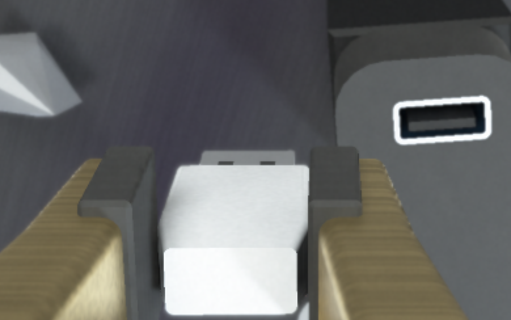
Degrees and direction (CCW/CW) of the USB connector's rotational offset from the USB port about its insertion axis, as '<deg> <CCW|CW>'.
4 CW
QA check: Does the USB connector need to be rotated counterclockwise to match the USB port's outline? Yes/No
Yes
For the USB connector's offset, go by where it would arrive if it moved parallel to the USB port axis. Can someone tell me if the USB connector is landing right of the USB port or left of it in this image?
It's landing left of it.
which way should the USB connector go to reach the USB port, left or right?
right
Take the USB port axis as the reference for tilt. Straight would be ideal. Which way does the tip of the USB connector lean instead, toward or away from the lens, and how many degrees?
Away from the lens, 2°
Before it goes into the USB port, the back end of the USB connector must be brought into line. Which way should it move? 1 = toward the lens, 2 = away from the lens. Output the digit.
2
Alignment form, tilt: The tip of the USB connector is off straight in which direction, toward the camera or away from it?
The tip is off straight by 2° away from the camera.
